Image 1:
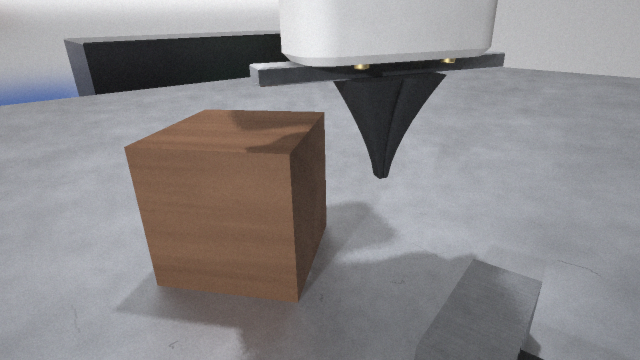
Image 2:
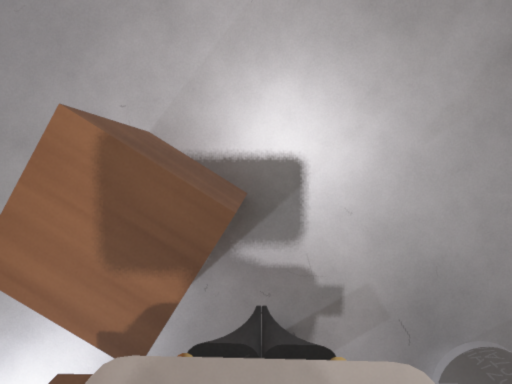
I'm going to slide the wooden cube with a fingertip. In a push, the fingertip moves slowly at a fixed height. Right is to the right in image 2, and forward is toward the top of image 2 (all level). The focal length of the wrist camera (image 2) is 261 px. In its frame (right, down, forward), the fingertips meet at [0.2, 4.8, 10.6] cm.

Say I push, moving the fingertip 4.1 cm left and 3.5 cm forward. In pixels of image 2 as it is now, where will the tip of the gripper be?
[159, 224]

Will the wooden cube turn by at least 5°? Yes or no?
Yes
